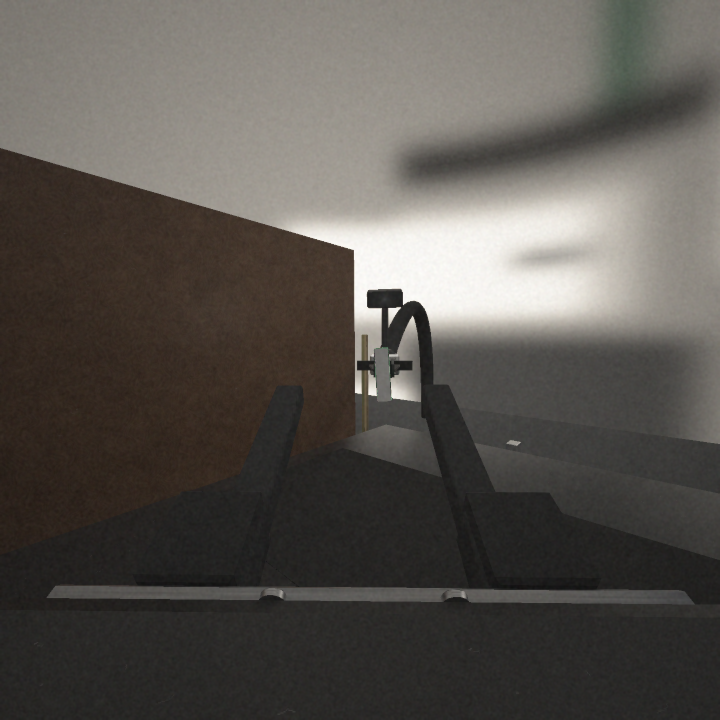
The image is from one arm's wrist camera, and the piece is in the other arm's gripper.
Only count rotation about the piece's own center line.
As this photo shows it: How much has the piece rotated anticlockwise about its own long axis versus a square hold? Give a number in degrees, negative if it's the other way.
4
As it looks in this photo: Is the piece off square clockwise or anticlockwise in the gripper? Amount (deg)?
4 degrees anticlockwise
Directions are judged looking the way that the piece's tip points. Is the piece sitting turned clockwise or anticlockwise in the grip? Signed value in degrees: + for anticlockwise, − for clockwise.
-4
